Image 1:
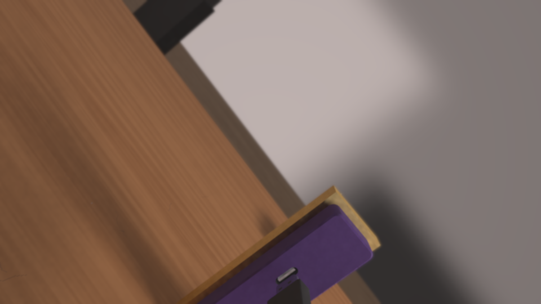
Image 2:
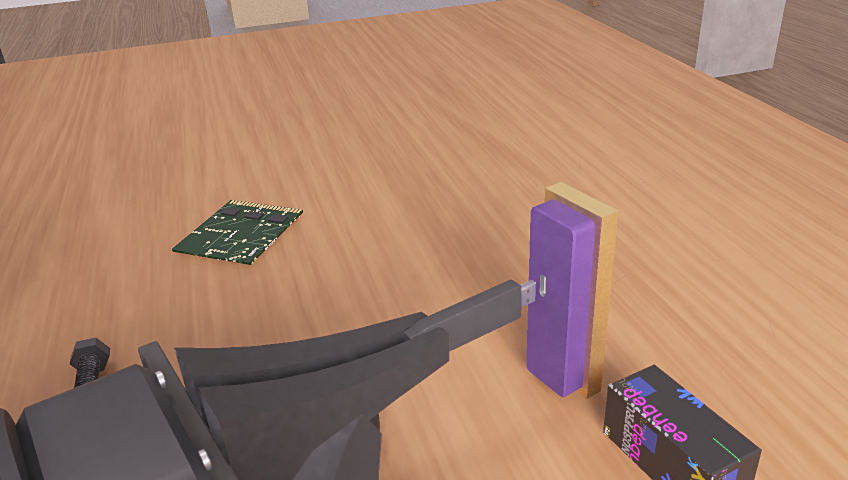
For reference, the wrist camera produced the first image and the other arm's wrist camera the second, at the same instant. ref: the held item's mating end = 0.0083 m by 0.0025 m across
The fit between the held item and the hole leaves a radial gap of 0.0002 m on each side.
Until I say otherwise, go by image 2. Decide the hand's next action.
It's lined up and straight, so push it straight in.
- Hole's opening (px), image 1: (286, 276)
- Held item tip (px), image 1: (287, 282)
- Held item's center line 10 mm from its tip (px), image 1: (288, 300)
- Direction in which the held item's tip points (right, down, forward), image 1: [0.00, -0.27, 0.96]
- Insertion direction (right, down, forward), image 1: [0.00, -0.27, 0.96]
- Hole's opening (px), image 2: (542, 285)
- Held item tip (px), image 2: (533, 290)
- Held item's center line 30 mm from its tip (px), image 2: (458, 325)
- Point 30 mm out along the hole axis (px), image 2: (469, 319)
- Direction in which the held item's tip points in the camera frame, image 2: [0.83, -0.32, 0.45]
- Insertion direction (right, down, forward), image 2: [0.83, -0.32, 0.46]
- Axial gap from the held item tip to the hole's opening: 4.1 mm
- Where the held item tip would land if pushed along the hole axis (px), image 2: (542, 286)
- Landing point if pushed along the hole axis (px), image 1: (286, 276)

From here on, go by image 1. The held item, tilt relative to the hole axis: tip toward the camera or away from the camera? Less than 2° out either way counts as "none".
none

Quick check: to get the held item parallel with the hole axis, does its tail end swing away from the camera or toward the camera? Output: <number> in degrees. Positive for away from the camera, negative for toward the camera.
0
